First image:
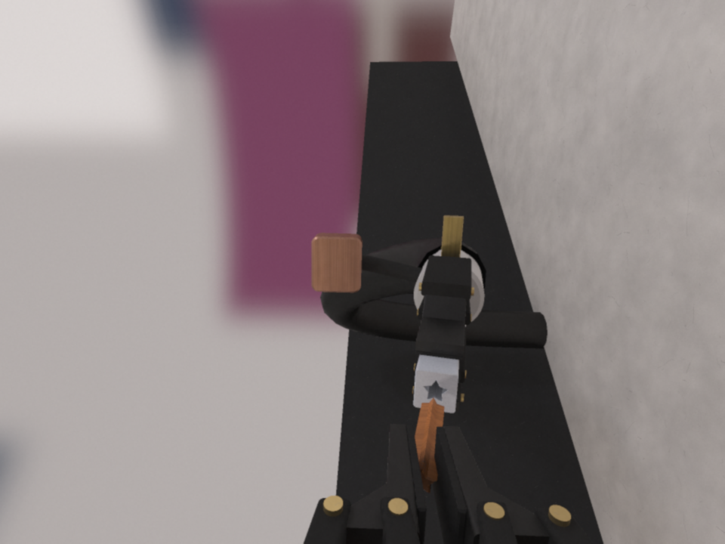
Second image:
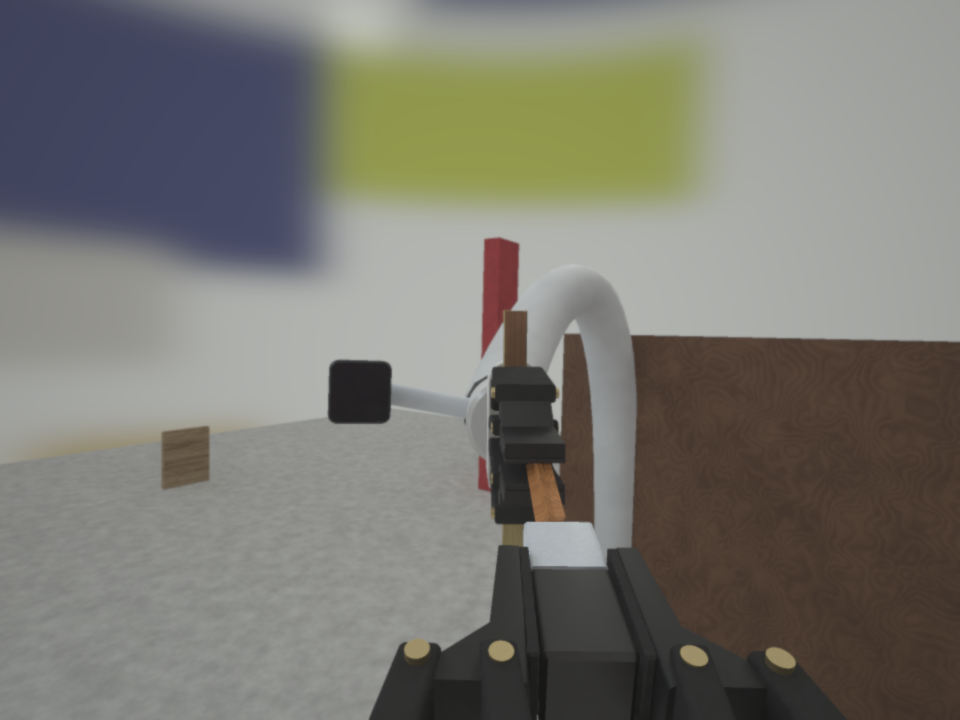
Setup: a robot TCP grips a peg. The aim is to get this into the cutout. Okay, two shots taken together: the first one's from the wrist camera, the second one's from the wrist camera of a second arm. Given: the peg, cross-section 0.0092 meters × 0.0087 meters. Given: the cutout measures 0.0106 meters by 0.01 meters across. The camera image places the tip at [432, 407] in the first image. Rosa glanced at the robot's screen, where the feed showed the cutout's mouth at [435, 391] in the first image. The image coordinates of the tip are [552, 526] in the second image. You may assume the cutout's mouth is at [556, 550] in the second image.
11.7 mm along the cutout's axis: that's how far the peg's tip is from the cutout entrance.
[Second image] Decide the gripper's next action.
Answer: It's lined up and straight, so guide it straight in.
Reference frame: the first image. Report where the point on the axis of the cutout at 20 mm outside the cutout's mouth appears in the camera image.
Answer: [431, 418]
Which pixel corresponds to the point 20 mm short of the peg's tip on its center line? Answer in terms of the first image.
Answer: [428, 438]
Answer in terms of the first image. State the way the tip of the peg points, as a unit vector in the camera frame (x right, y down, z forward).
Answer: [0.26, -0.23, 0.94]
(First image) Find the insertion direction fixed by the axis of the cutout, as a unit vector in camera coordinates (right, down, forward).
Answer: [0.25, -0.23, 0.94]
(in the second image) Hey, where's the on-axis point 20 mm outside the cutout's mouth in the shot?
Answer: [548, 512]
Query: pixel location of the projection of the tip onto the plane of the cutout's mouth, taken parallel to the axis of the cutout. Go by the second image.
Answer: [557, 550]
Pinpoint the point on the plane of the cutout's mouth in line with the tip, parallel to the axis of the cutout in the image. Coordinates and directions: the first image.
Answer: [435, 392]
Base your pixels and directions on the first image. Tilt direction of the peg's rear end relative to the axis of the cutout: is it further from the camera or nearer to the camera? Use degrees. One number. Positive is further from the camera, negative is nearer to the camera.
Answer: 0
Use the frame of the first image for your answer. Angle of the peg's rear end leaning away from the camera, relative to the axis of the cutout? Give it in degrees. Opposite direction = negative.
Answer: 0
